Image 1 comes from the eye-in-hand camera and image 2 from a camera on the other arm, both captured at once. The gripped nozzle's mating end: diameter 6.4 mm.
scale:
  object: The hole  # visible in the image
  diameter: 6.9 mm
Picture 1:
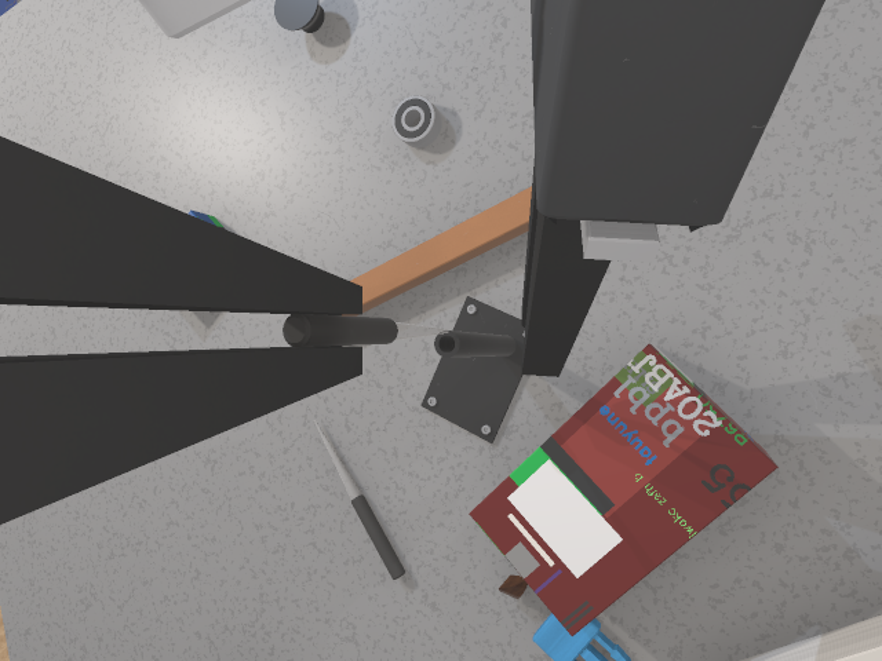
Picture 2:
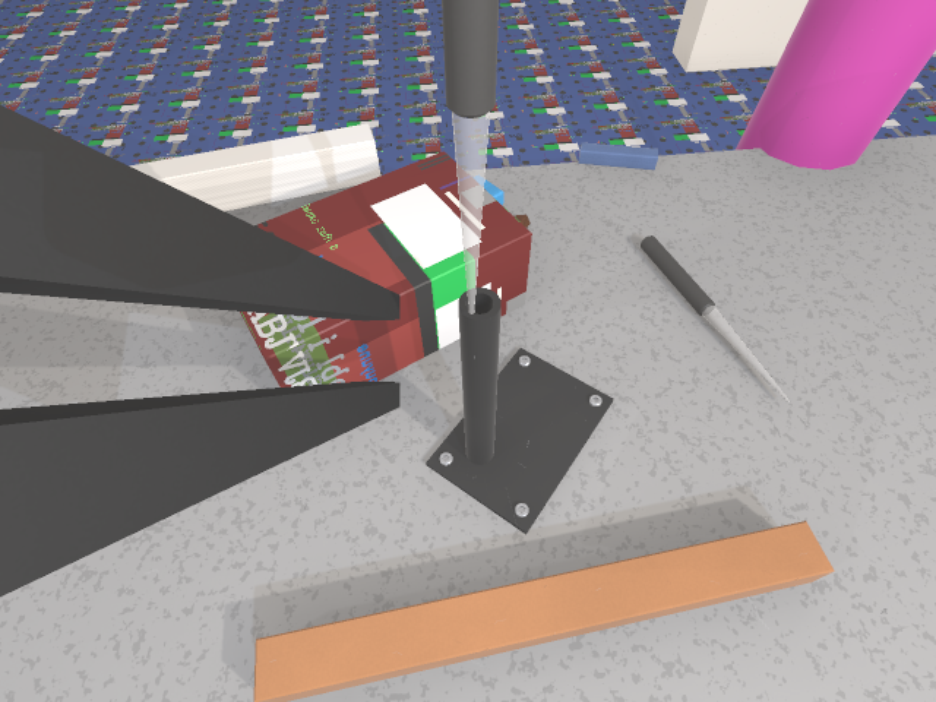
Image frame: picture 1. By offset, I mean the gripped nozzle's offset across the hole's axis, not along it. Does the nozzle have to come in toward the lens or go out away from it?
out
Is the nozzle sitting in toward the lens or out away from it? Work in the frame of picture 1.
in
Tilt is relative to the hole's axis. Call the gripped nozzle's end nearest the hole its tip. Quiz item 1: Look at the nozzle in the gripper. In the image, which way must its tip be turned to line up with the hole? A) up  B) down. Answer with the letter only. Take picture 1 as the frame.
B
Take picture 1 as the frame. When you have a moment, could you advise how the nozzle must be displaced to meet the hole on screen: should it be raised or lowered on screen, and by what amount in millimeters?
Lowered, 4.9 mm
